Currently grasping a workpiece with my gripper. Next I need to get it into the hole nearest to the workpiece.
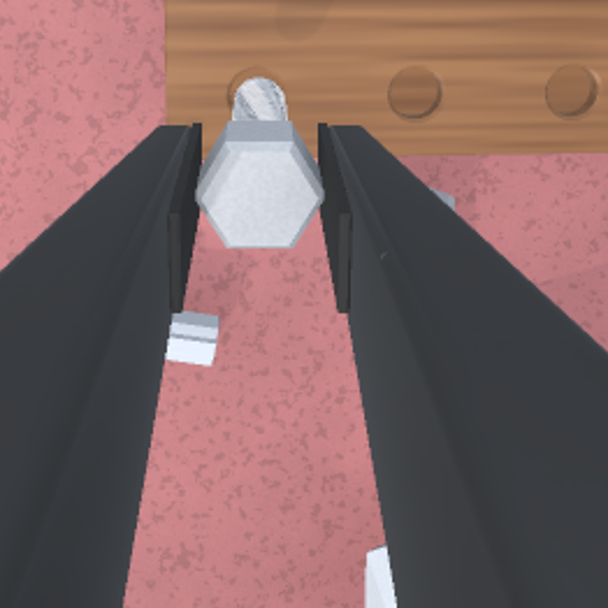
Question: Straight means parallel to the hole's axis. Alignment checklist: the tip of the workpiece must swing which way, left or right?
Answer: left
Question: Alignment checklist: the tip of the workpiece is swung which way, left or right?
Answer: right
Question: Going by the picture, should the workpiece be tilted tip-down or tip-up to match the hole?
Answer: tip-down
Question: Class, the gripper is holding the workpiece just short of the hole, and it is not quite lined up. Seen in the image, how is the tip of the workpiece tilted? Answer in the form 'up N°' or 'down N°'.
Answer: up 5°
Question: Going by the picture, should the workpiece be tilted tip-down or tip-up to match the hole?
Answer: tip-down
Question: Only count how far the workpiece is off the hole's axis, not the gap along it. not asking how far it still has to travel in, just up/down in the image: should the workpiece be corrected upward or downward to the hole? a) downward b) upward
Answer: a
